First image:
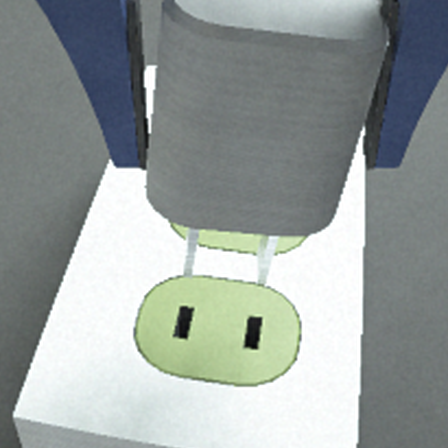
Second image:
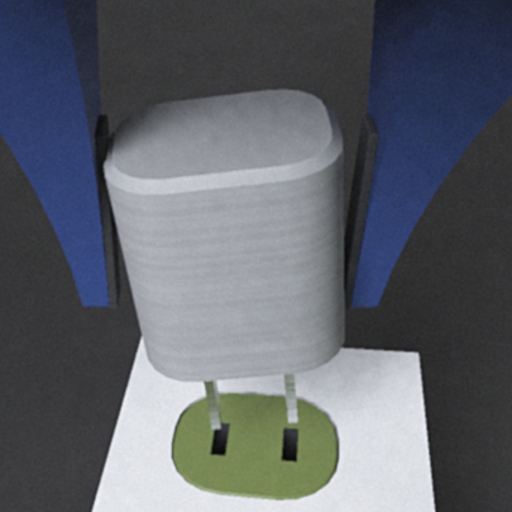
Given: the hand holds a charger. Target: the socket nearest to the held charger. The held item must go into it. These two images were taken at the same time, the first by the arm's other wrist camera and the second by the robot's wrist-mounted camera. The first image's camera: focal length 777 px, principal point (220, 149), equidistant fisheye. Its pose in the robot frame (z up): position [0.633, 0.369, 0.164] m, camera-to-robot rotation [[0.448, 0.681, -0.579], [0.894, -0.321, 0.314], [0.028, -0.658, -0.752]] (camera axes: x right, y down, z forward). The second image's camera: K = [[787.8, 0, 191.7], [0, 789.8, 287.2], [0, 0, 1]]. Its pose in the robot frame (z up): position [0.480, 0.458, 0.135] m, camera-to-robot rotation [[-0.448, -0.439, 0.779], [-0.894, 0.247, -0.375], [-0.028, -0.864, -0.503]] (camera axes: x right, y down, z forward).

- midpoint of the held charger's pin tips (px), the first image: (224, 268)
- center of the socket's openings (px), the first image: (218, 327)
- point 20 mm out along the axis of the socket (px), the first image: (224, 252)
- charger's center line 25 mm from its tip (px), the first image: (246, 159)
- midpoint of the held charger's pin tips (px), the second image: (253, 412)
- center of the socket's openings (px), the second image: (255, 441)
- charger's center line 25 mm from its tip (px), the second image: (240, 301)
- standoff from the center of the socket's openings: 12.0 mm
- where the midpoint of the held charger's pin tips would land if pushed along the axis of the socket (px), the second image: (253, 457)
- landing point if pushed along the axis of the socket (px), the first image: (220, 311)

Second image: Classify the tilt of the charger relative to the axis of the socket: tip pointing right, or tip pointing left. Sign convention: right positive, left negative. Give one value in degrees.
+4.4

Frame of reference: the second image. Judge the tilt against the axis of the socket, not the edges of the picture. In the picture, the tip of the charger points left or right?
right

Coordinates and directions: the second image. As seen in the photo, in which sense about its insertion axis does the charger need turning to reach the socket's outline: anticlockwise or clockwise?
clockwise

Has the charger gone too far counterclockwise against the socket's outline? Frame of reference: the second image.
Yes

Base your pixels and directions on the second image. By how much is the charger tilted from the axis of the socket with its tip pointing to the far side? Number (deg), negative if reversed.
+0.4

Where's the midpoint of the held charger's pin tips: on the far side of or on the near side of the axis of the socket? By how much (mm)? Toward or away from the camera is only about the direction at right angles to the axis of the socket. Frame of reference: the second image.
near side, 3.7 mm

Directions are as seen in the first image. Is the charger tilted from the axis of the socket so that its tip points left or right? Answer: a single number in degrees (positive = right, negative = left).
-4.4

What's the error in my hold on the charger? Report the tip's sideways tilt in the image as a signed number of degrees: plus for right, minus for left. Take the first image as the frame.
-4.4°
